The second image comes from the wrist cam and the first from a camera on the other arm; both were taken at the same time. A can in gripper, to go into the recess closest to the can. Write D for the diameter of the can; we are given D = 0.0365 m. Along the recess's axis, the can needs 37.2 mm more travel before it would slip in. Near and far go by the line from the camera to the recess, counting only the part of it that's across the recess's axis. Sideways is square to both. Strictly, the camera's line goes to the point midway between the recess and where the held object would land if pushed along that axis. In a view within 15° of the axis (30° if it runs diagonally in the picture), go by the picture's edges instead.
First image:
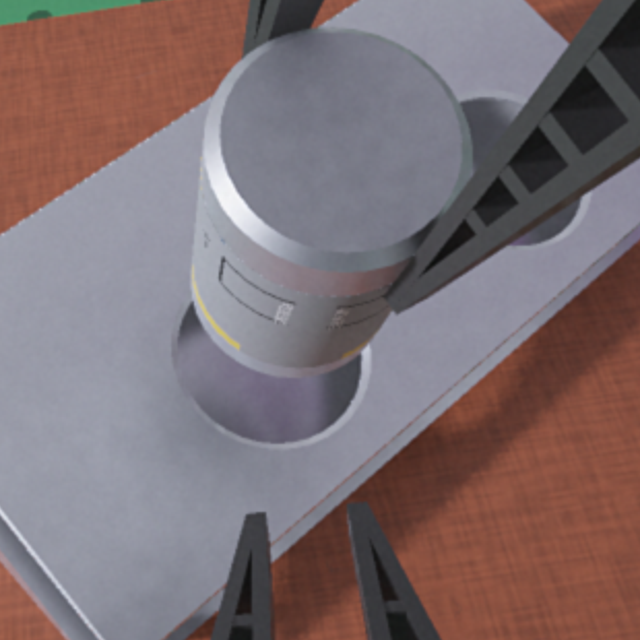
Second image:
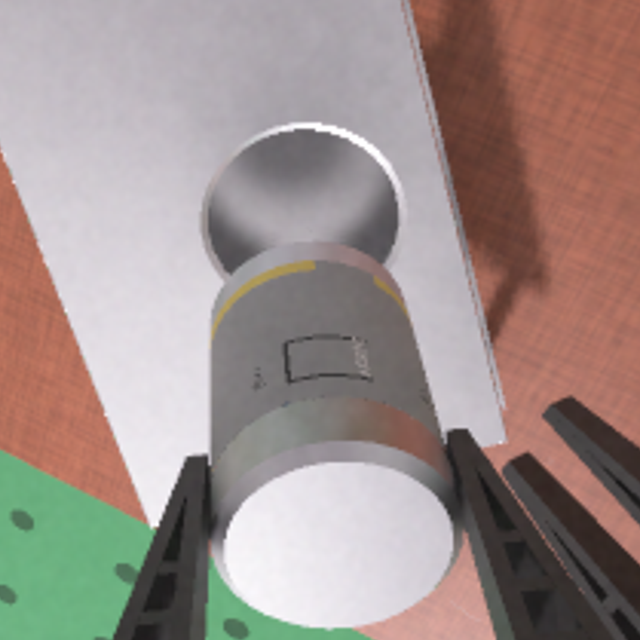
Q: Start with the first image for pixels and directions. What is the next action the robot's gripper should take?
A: Swing the can's tail end 3° right and 7° farther from the camera, pivoting on its leading end. Shift the can 3.6 mm right and 3.5 mm farther from the camera. Then guide it straight in.

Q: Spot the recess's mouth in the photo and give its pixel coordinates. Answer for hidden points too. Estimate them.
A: (272, 350)

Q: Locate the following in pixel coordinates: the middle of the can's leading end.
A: (289, 284)

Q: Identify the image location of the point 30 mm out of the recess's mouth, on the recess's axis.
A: (305, 295)

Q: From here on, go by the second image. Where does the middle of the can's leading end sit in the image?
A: (307, 320)

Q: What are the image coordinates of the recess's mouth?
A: (303, 222)

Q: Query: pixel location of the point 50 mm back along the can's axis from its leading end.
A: (333, 509)

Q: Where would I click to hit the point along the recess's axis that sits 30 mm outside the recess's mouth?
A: (310, 280)

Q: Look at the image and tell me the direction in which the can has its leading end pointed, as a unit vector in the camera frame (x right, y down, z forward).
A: [-0.01, -0.51, 0.86]

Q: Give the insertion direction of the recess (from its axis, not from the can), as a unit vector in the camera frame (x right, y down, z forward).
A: [0.02, -0.39, 0.92]

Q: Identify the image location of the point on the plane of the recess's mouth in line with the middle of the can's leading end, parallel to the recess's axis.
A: (299, 244)

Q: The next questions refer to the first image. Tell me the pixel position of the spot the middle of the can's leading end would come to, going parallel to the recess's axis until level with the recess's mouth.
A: (250, 354)

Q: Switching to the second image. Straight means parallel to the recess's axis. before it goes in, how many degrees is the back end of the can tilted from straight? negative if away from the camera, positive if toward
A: -8°

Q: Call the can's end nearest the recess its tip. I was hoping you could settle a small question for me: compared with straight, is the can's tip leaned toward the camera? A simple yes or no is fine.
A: Yes
